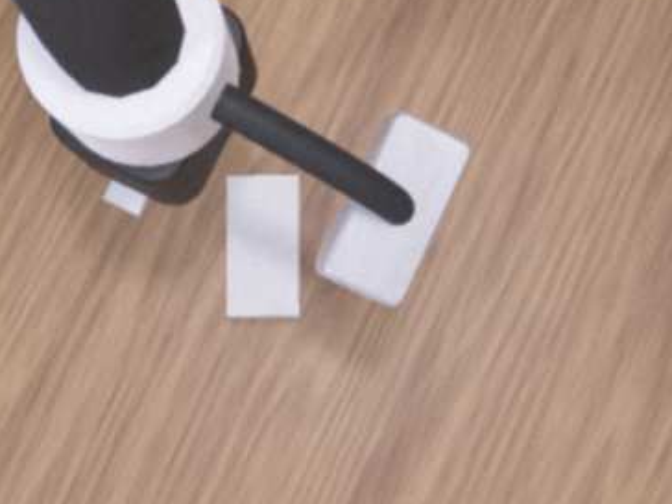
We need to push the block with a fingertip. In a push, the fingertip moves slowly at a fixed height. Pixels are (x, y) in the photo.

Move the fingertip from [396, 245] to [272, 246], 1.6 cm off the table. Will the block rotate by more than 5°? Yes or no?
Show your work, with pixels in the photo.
In the photo, it goes mostly left.
The center of mass is at [264, 247].
The push's line passes through the center of mass.
Pushing left, through the center of mass, slides it with almost no turn.
Answer: No
